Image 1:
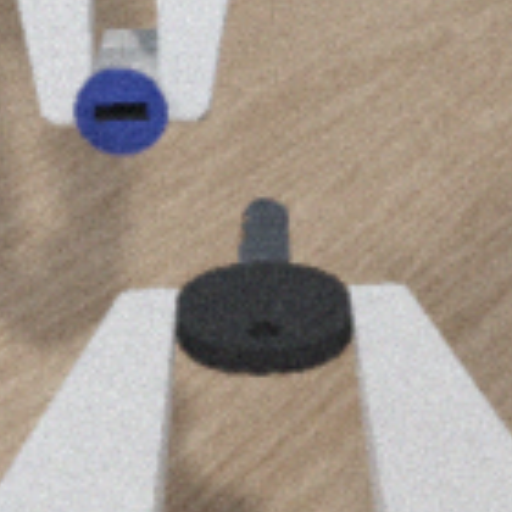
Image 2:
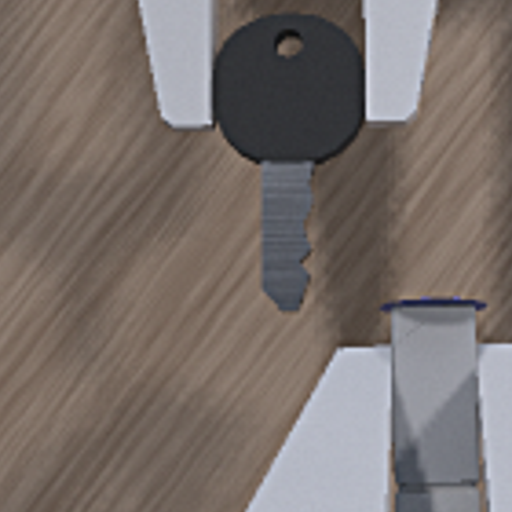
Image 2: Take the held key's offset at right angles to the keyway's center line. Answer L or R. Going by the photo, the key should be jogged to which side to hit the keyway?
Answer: R
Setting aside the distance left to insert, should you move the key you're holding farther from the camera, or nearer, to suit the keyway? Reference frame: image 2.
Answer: Nearer
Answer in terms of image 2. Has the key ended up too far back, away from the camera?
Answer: Yes
